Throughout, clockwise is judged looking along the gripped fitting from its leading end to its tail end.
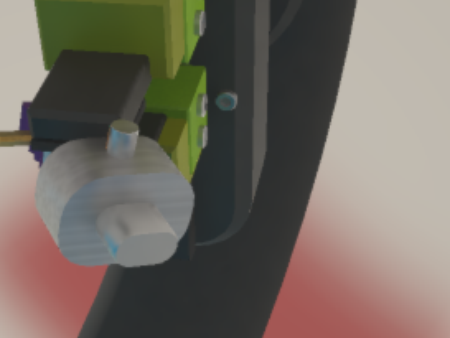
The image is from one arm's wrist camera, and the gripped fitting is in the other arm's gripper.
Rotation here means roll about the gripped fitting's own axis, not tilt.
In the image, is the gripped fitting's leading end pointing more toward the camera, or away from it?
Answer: Toward
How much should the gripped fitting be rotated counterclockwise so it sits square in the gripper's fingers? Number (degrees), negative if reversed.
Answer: 15.4
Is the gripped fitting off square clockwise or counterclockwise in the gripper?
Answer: Clockwise
